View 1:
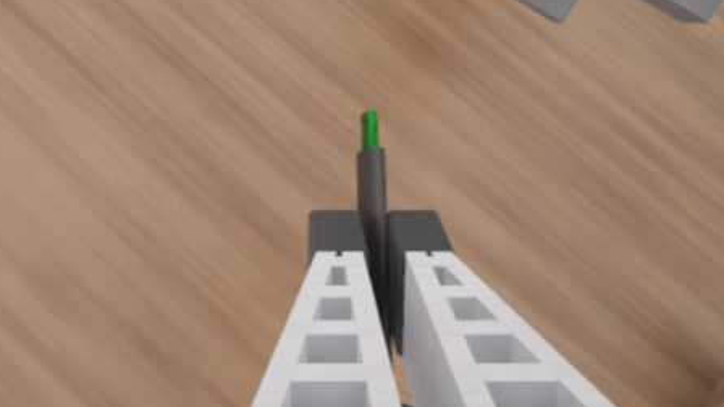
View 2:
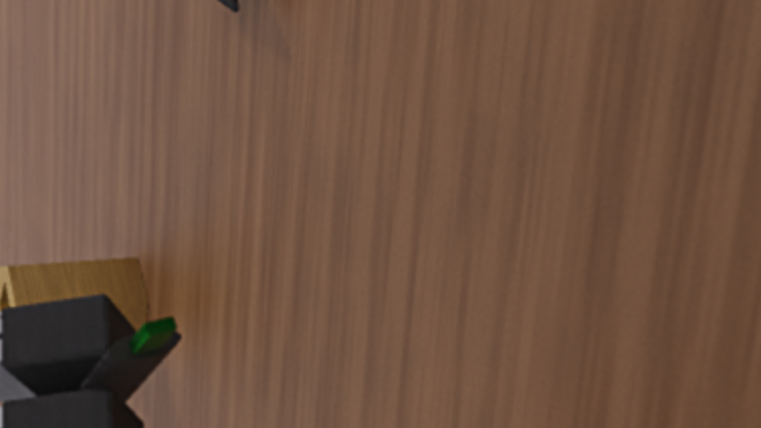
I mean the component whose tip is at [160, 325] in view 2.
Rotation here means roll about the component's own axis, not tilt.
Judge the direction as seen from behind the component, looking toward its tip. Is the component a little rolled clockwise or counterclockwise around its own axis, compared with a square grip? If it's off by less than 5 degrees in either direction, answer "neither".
Clockwise
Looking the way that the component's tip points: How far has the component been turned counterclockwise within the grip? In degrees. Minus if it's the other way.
-16
